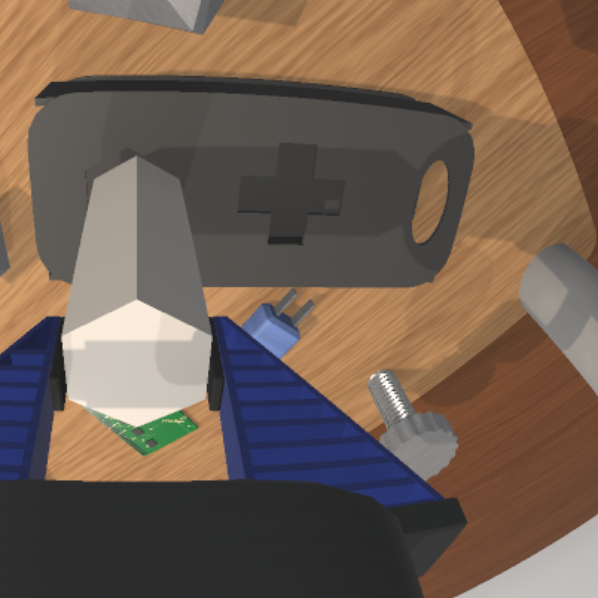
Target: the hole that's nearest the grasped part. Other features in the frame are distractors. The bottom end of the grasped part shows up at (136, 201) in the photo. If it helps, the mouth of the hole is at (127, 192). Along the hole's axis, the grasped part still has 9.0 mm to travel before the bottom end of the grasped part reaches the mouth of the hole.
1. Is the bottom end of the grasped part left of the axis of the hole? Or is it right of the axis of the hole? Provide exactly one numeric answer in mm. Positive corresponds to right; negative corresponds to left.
3.4
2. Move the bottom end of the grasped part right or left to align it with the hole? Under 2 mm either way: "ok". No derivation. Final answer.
left
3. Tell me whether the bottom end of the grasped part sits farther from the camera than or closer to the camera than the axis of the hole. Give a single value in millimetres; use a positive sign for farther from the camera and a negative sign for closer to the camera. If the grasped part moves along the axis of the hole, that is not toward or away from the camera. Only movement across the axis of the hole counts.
-0.1
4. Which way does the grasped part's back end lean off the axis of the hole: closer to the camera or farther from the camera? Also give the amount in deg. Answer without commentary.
0°
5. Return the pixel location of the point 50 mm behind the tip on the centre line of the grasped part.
(136, 269)
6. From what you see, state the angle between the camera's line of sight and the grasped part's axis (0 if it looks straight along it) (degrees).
22°
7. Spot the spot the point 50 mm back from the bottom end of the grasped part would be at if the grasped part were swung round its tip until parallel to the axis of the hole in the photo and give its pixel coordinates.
(136, 269)
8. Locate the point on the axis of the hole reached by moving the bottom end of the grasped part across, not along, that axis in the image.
(127, 201)
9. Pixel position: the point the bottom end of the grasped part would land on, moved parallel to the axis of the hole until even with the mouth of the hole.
(136, 192)
